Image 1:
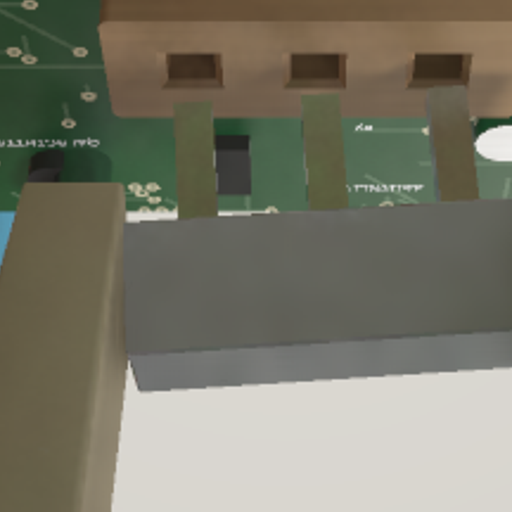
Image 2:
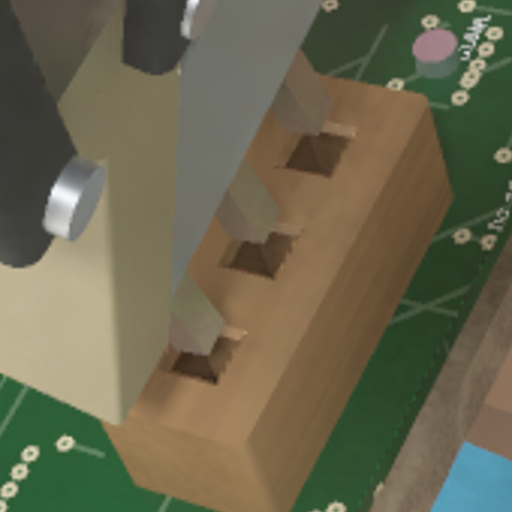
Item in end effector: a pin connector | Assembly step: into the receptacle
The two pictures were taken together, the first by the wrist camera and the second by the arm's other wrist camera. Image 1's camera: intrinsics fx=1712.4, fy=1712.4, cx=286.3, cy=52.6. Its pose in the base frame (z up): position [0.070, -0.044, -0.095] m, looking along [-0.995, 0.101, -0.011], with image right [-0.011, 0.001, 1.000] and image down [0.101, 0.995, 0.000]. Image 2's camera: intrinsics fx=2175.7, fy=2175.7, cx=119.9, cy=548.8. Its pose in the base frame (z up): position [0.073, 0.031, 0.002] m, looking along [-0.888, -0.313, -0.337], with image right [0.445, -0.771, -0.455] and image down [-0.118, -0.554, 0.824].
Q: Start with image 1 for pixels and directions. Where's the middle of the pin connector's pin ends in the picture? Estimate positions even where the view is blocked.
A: (319, 101)
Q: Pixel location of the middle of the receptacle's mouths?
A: (314, 71)
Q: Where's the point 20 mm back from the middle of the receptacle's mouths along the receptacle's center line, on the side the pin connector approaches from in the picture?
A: (315, 254)
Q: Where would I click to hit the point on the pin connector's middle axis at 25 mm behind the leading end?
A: (340, 358)
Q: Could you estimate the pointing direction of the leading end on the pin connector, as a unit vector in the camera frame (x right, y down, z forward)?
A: [-0.07, -0.90, 0.43]
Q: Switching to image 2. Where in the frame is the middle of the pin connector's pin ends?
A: (256, 224)
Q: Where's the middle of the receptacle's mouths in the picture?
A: (260, 246)
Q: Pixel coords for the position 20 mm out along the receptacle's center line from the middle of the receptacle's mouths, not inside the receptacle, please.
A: (203, 101)
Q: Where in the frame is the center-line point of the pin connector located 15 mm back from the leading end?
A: (182, 120)
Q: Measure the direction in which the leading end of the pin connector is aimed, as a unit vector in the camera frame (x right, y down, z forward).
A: [0.46, 0.48, 0.75]
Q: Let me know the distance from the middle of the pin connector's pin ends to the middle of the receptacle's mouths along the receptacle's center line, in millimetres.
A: 4.1 mm
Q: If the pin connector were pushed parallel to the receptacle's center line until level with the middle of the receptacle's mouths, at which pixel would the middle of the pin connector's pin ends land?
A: (267, 253)
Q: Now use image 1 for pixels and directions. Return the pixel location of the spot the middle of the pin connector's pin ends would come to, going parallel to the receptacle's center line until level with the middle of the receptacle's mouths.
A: (319, 65)
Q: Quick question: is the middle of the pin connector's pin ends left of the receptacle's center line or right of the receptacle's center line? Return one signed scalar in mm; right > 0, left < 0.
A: 0.5
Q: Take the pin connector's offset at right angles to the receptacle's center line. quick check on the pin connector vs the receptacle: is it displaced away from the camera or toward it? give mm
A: toward the camera, 0.9 mm
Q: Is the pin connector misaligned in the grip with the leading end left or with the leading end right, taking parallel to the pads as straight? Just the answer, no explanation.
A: left
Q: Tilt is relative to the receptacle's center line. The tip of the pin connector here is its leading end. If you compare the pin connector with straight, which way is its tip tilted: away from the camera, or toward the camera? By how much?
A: Toward the camera, 9.8 degrees
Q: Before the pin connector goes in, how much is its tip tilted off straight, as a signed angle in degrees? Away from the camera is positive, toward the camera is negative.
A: -9.8°
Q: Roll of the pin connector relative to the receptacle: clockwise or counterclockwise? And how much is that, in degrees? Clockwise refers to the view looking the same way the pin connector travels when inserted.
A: 0.0 degrees
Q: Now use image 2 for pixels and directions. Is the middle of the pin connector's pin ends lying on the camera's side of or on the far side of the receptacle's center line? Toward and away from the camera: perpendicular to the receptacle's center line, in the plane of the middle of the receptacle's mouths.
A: camera's side
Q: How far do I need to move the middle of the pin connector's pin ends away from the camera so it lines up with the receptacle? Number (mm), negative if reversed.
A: 1.0
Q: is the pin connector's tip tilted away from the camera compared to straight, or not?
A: no
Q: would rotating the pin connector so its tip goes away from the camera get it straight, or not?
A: yes
